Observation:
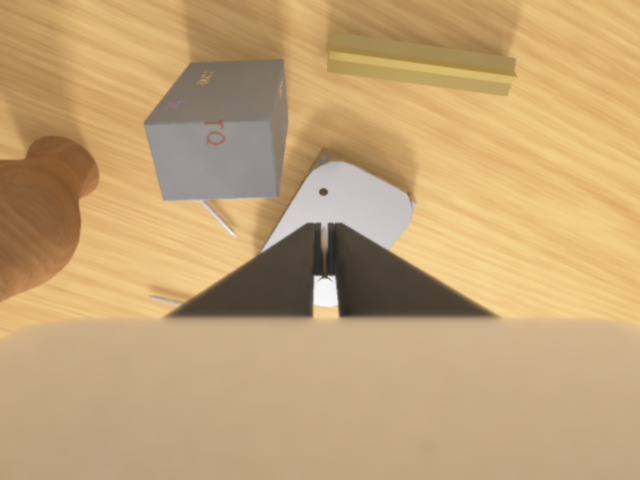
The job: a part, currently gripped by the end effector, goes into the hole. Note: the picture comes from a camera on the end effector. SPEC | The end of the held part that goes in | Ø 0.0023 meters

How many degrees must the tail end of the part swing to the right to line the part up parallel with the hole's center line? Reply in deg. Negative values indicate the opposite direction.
0
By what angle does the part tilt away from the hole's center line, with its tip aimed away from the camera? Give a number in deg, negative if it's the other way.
0
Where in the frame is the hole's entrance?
x=323, y=192
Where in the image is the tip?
x=324, y=225
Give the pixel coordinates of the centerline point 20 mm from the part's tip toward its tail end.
x=324, y=256
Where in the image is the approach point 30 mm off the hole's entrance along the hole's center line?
x=324, y=229
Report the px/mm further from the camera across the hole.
2.0
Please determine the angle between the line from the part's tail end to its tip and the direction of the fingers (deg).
23
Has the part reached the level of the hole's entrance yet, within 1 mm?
no
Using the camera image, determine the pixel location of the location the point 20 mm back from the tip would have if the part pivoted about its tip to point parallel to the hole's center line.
x=324, y=256
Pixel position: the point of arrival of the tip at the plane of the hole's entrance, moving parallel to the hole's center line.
x=323, y=193
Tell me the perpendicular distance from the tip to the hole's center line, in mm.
0.7
